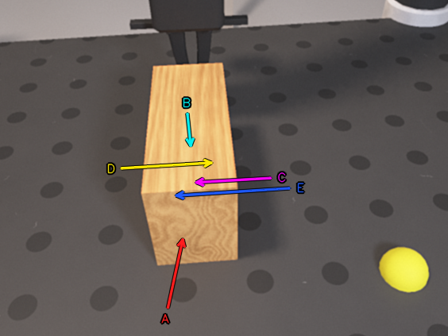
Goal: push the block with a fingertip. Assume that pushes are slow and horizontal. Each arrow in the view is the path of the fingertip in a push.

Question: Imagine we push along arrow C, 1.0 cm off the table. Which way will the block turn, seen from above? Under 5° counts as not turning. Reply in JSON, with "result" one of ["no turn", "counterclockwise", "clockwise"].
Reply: {"result": "no turn"}
